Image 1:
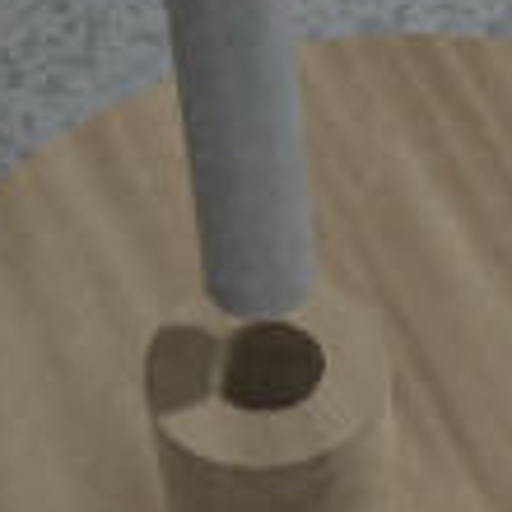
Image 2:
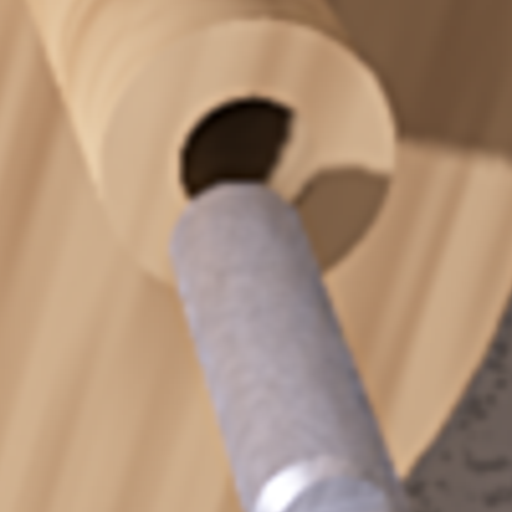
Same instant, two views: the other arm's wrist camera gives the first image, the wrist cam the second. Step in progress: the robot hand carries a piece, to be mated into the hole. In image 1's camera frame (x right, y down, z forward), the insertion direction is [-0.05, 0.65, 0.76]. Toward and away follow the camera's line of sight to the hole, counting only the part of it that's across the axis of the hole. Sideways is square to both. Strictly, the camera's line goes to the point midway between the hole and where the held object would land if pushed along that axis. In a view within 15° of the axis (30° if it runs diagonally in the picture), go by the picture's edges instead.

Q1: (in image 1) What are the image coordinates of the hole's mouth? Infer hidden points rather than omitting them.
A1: (267, 366)
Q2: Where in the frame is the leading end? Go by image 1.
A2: (260, 286)
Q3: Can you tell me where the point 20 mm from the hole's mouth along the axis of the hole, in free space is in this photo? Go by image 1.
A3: (250, 213)
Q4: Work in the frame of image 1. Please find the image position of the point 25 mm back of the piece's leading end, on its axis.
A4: (236, 67)
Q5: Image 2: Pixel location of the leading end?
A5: (235, 239)
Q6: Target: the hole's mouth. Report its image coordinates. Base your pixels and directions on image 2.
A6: (248, 163)
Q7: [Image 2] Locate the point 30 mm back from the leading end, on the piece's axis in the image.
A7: (308, 456)
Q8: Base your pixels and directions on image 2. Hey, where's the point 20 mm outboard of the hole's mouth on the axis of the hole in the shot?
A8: (304, 276)
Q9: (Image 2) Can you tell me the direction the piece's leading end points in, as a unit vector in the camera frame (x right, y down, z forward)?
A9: [-0.15, -0.50, 0.85]
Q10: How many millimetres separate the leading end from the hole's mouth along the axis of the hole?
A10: 6.5 mm
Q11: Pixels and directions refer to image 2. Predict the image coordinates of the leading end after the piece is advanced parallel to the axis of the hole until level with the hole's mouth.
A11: (219, 203)
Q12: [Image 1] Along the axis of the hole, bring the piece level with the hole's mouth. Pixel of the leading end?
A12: (266, 333)
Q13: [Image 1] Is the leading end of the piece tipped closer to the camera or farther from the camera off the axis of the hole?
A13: Closer
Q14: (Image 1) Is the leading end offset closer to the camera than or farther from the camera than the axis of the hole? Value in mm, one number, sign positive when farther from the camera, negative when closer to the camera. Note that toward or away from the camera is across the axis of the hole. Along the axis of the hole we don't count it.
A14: 3.6
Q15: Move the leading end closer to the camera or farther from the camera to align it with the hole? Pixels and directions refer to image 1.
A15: Closer
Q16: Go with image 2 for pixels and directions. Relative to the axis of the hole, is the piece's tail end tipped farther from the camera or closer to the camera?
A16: Farther
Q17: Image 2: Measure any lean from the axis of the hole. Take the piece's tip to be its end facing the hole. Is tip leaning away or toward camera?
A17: toward
